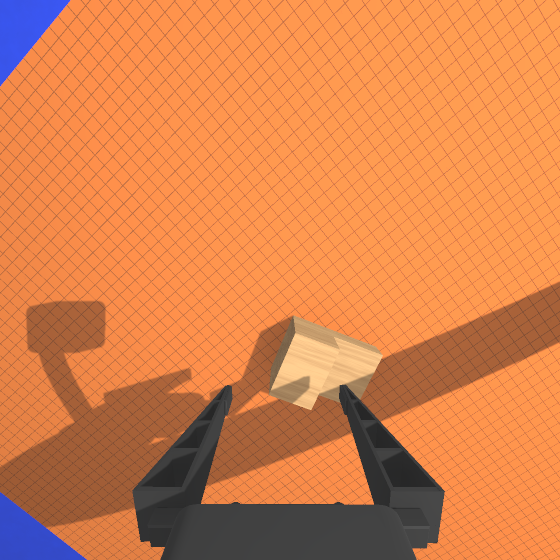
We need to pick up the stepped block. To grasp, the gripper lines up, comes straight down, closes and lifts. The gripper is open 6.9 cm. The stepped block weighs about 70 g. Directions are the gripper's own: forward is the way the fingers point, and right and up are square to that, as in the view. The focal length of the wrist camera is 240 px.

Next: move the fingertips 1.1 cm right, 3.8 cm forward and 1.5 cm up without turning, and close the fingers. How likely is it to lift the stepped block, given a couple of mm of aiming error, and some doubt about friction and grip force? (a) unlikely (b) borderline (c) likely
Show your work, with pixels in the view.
Open fingertips: (254, 344) and (342, 343)
Their height above the table: 2.8 cm
Way in: clear.
The fingers overlap it by 1.1 cm from their tips.
Width at the pads: 3.9 cm
Once gripped, the pads press on it about 10° from head-on.
Weight: about 70 g
Center of mass: (316, 362), 2.4 cm horizontally from the middle of where it's gripped
The pads can hold that.
Answer: c

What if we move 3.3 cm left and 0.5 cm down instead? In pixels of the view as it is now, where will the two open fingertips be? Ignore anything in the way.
(182, 399) and (288, 398)

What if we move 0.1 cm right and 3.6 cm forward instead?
(242, 363) and (329, 362)

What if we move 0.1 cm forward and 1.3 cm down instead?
(233, 408) and (338, 408)

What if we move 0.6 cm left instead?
(223, 392) and (329, 391)

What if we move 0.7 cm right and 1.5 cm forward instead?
(245, 378) and (343, 377)

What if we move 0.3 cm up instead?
(232, 388) and (339, 387)

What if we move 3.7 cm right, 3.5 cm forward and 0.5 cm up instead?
(288, 356) and (376, 356)
